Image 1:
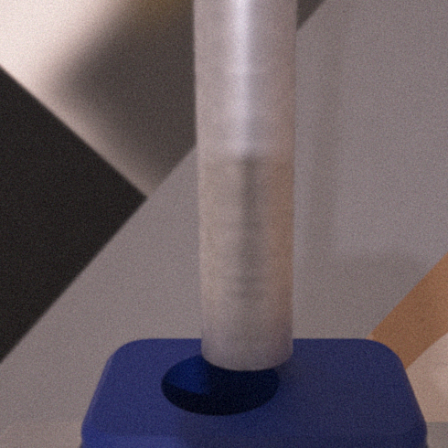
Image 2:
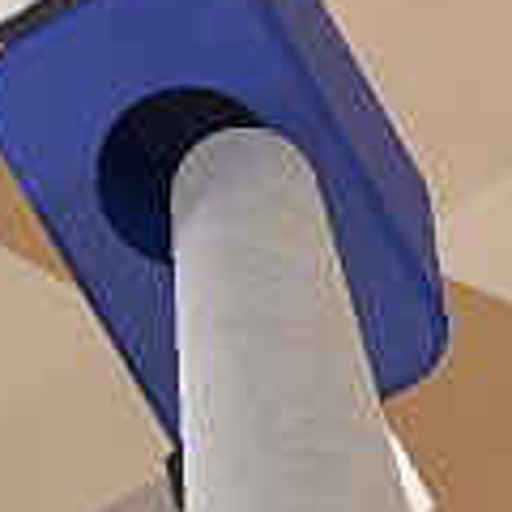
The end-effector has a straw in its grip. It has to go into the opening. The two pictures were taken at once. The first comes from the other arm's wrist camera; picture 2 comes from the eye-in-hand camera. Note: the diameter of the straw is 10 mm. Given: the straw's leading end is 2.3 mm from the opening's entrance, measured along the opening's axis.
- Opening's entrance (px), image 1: (220, 381)
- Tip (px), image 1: (247, 349)
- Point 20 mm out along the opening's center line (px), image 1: (217, 203)
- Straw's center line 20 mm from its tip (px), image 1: (246, 170)
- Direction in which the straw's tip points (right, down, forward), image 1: [0.00, 0.97, 0.25]
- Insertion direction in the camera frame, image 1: [0.00, 0.95, 0.31]
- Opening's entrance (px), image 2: (188, 177)
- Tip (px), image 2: (245, 199)
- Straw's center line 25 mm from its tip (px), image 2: (258, 278)
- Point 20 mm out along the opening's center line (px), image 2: (175, 246)
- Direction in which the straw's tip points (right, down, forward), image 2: [-0.08, -0.16, 0.98]
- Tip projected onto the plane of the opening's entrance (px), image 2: (245, 192)
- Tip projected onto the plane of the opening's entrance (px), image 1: (247, 367)
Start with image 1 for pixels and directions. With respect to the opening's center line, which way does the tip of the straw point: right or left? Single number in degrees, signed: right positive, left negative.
0.0
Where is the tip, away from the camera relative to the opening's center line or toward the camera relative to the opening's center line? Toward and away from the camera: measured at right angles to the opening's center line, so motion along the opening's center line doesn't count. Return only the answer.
Away
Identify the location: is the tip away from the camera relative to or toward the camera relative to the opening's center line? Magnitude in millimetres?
Away, 3 mm
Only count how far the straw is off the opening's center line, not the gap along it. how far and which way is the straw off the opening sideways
3 mm right
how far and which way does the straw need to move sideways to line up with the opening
3 mm left
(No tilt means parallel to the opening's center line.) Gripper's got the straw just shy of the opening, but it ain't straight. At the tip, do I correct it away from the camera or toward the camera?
Away
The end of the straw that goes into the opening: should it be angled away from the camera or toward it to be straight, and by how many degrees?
Away from the camera, 3.7°
